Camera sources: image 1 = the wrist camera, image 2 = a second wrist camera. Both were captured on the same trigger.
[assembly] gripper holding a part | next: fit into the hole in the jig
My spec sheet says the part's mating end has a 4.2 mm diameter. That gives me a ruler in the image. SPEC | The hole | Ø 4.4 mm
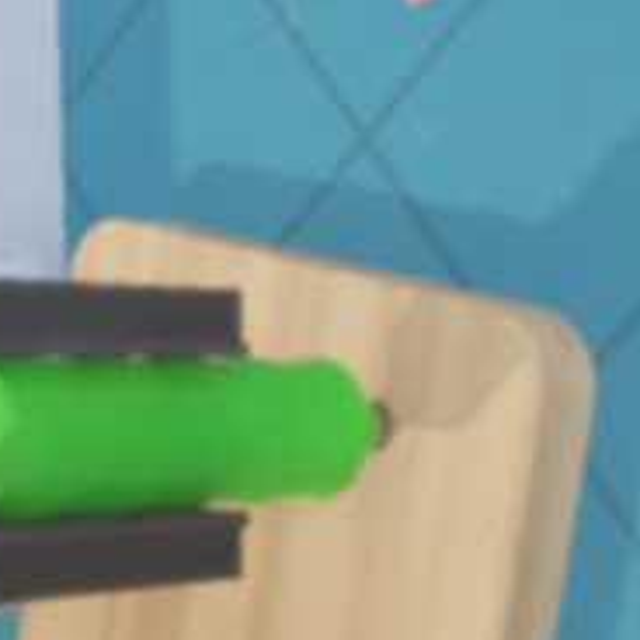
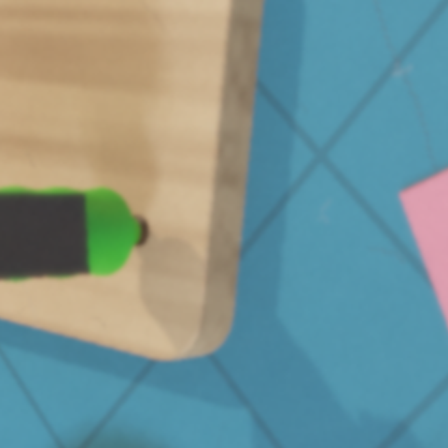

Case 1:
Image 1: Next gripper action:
It's lined up and straight, so push it straight in.
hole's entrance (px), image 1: (374, 426)
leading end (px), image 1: (360, 427)
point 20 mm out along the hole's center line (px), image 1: (193, 431)
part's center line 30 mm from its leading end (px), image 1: (69, 436)
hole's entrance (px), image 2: (137, 230)
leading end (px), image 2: (128, 231)
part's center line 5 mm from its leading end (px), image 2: (102, 231)
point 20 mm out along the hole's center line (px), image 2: (25, 233)
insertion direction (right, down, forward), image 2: [0.64, 0.01, 0.77]
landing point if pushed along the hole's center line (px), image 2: (136, 230)
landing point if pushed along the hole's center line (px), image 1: (374, 426)
